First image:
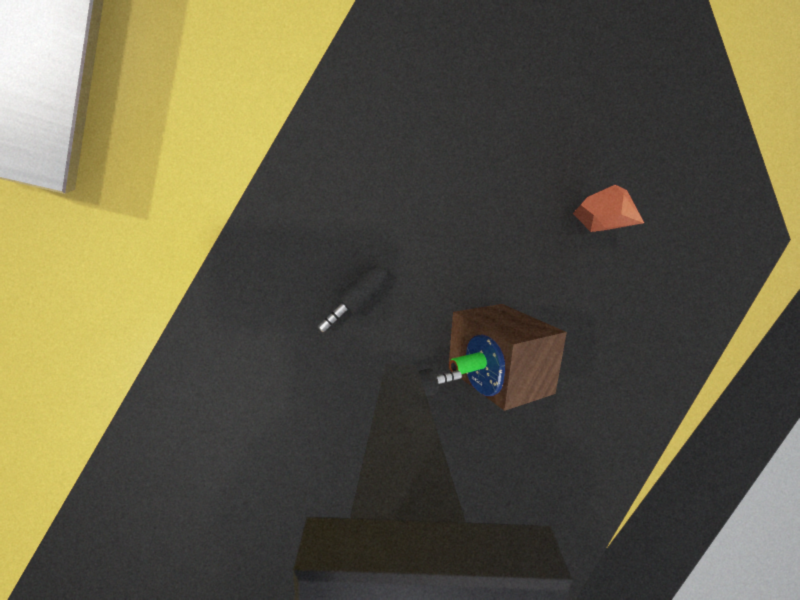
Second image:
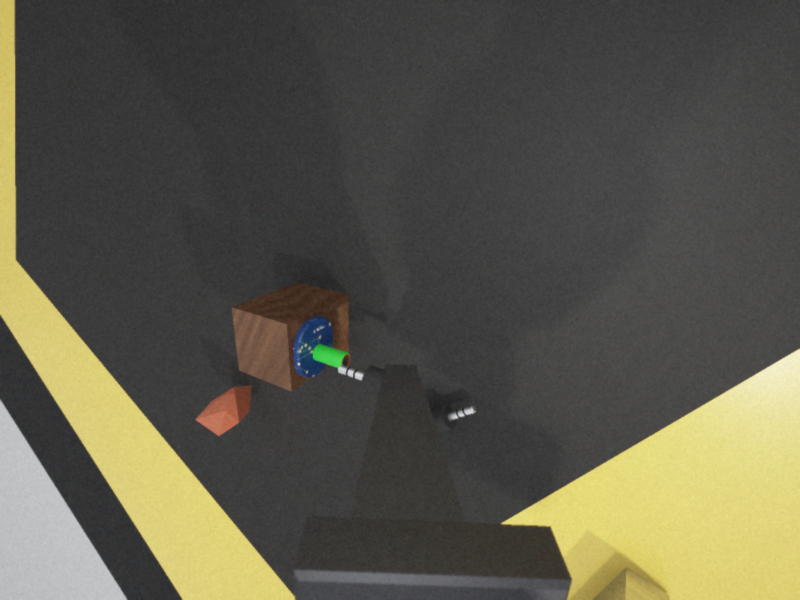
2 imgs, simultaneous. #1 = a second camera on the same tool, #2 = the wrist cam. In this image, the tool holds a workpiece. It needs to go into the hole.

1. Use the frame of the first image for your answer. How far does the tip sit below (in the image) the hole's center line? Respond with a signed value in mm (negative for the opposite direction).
3.5
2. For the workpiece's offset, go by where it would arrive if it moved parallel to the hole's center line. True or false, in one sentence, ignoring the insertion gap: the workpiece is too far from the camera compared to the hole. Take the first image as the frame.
False, it is not too far from the camera.
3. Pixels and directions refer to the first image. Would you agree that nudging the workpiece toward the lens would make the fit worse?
Yes
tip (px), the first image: (459, 374)
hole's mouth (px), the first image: (453, 367)
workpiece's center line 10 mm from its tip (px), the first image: (439, 379)
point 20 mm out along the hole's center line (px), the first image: (413, 376)
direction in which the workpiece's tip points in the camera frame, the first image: [0.88, -0.12, 0.47]
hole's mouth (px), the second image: (345, 361)
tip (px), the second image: (339, 368)
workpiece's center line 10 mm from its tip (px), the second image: (360, 375)
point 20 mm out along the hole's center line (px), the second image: (386, 374)
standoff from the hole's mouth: 1.4 mm
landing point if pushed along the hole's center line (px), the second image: (337, 367)
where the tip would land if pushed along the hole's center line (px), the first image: (462, 373)
